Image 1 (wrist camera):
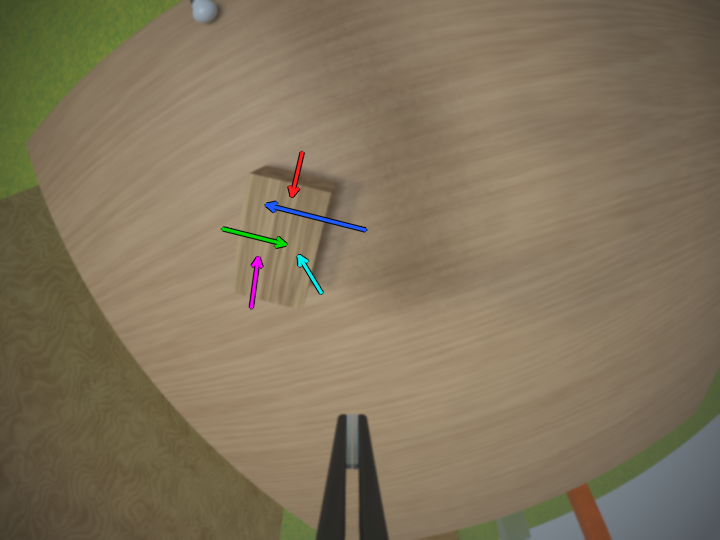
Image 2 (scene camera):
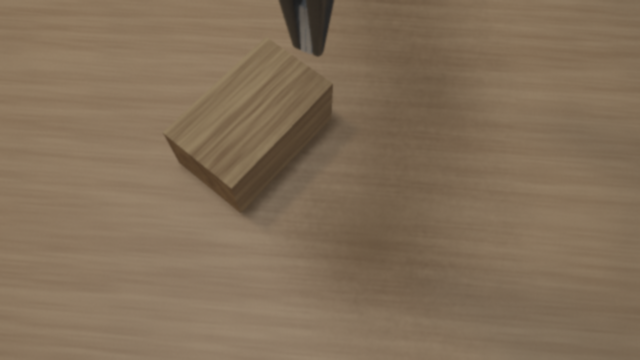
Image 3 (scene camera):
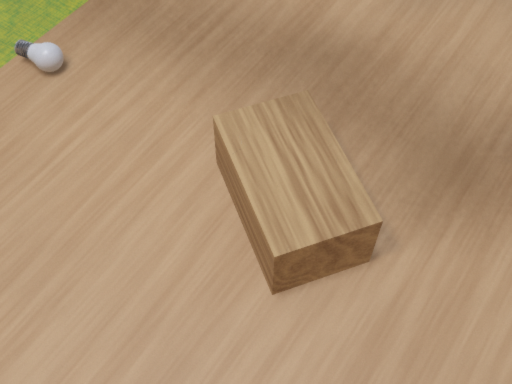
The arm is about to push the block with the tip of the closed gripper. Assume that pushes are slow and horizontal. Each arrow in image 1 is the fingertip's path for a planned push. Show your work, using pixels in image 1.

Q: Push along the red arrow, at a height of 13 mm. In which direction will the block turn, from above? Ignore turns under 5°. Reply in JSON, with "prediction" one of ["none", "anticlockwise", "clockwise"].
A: Center of mass: (282, 236)
Path: (302, 152) to (292, 195)
Looking along the push, its line passes 1 mm right of the center of mass.
That leaves almost no lever to turn it.
Answer: {"prediction": "none"}
